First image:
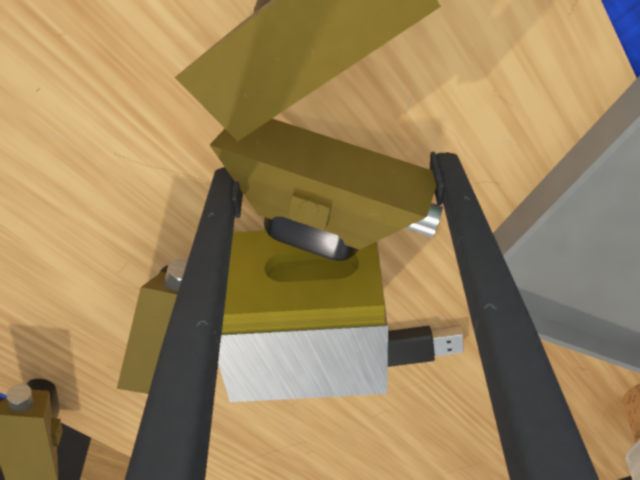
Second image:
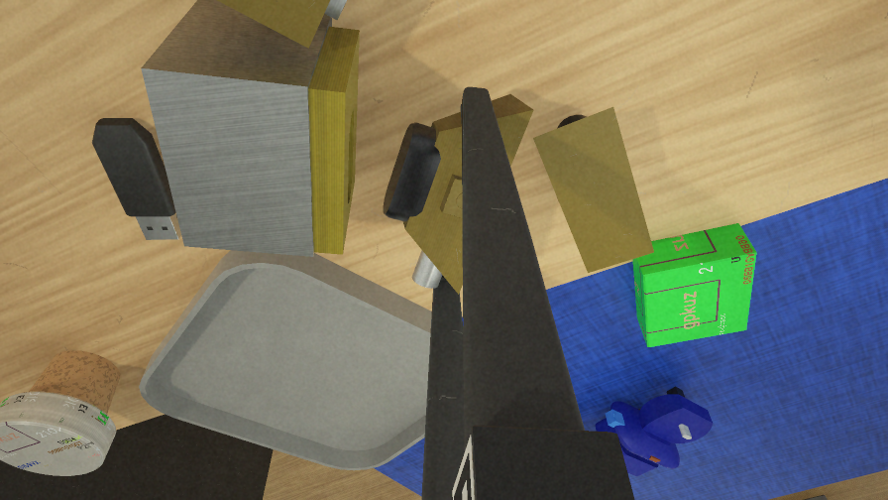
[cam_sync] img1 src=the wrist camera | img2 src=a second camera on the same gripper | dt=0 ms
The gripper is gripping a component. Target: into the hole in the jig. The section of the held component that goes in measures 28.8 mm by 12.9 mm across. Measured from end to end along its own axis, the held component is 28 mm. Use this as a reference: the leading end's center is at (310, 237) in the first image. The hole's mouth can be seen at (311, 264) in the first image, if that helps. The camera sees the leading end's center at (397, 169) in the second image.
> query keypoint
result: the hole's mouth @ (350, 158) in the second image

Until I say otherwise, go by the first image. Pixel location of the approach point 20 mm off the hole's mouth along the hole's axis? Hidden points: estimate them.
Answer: (306, 216)
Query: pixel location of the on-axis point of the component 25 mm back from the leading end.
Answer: (326, 167)
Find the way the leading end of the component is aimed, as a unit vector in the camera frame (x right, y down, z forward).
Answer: [-0.18, 0.75, 0.64]
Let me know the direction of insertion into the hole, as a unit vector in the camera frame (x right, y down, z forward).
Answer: [0.07, 0.73, 0.68]
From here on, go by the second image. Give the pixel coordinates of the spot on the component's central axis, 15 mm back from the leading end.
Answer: (445, 183)
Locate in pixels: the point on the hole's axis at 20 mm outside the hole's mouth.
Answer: (420, 165)
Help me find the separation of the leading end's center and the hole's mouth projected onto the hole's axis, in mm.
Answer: 13.4 mm
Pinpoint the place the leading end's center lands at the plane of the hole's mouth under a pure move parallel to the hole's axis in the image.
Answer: (349, 164)
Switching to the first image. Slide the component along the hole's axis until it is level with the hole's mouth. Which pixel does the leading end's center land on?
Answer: (313, 270)
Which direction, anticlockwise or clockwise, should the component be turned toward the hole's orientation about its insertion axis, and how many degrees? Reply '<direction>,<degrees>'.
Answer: anticlockwise,18.6
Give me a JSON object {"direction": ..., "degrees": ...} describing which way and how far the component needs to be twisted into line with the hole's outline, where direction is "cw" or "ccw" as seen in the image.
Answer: {"direction": "ccw", "degrees": 18.6}
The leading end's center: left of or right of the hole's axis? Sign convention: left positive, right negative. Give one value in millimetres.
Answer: -0.5
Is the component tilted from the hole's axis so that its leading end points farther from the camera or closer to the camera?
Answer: Closer
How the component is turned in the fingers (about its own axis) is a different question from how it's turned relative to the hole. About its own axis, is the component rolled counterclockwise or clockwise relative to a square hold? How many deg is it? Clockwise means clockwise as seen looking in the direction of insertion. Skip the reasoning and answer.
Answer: Clockwise, 18.3°
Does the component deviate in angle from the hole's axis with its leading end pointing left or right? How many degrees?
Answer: Left, 14.4°
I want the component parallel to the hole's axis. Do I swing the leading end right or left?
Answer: Right
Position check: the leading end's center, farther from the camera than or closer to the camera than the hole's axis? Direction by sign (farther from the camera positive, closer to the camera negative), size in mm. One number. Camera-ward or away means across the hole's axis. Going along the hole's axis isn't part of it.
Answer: -2.3
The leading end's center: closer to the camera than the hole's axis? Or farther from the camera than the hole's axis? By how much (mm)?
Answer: Closer, 2.3 mm
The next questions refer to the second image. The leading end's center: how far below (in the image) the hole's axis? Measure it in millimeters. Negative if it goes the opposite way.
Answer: 1.8
